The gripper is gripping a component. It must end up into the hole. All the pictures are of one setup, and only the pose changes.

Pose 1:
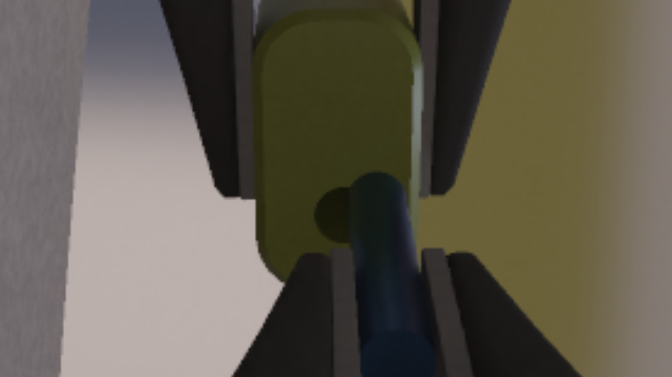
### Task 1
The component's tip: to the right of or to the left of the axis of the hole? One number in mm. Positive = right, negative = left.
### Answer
3.0

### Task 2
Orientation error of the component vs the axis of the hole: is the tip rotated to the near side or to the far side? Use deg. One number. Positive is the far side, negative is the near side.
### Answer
2

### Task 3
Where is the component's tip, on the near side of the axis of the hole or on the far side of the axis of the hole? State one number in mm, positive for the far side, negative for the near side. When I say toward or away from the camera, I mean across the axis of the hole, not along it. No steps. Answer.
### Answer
-2.5
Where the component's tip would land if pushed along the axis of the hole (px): (374,186)
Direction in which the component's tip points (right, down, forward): [0.05, -0.37, 0.93]

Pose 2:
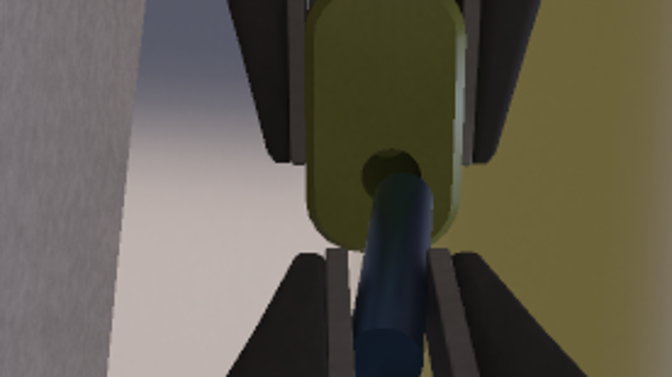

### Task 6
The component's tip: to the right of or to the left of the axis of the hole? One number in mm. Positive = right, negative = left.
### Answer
0.9

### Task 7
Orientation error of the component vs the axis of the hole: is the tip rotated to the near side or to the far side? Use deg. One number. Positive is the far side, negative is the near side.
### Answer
1

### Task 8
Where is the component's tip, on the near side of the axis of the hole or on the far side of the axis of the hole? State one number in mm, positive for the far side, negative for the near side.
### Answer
-1.2
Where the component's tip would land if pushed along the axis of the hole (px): (399,164)
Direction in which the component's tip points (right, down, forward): [0.16, -0.37, 0.92]

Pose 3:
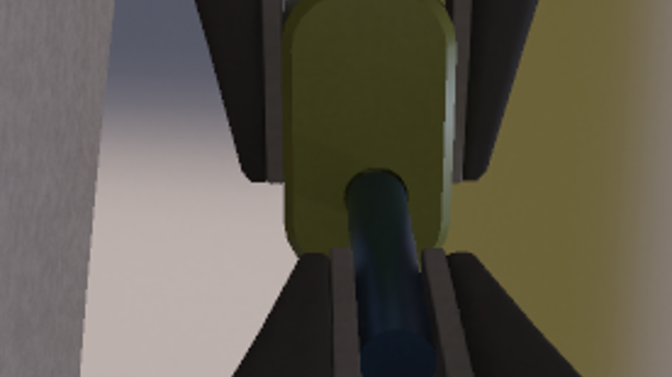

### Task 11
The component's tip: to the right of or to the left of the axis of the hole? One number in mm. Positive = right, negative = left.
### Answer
0.0

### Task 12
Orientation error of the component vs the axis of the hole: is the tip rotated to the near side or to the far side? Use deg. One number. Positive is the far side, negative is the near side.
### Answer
0

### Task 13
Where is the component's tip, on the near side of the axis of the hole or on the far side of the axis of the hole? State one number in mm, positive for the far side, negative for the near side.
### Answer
0.0
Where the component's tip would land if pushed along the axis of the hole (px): (376,197)
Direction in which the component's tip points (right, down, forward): [0.05, -0.37, 0.93]

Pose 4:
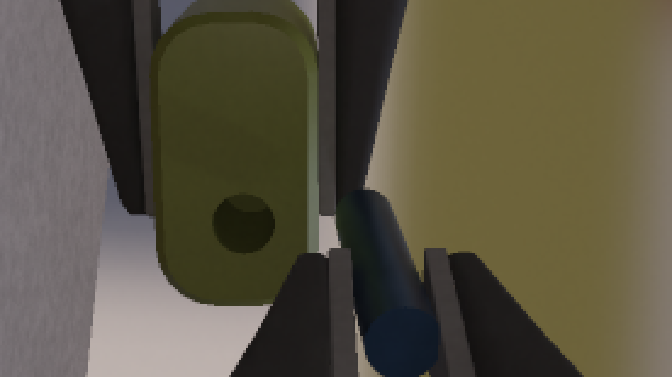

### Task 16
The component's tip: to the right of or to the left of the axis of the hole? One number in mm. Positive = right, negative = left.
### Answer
11.1

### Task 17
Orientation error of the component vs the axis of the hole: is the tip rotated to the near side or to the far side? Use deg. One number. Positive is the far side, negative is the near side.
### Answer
0

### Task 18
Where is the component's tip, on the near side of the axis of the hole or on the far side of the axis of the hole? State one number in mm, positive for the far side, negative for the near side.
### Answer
-1.7
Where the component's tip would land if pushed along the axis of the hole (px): (362,210)
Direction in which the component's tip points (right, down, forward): [0.00, -0.27, 0.96]

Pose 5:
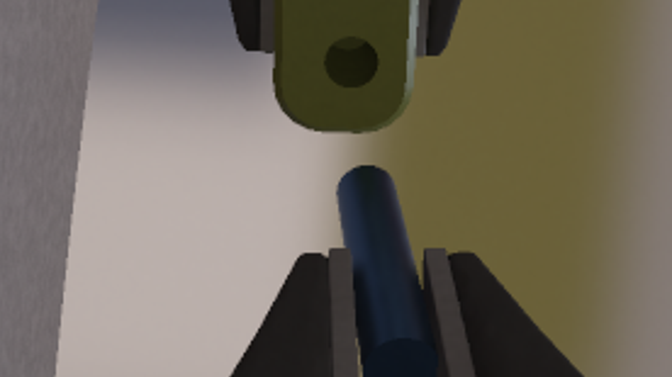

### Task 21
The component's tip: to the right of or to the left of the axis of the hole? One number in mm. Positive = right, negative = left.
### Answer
0.3

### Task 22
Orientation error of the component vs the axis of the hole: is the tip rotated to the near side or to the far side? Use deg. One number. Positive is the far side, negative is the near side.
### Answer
0

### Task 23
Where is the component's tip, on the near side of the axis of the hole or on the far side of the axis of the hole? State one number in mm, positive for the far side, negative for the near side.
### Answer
4.0
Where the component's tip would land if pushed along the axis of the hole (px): (357,96)
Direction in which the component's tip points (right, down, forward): [0.00, -0.41, 0.91]
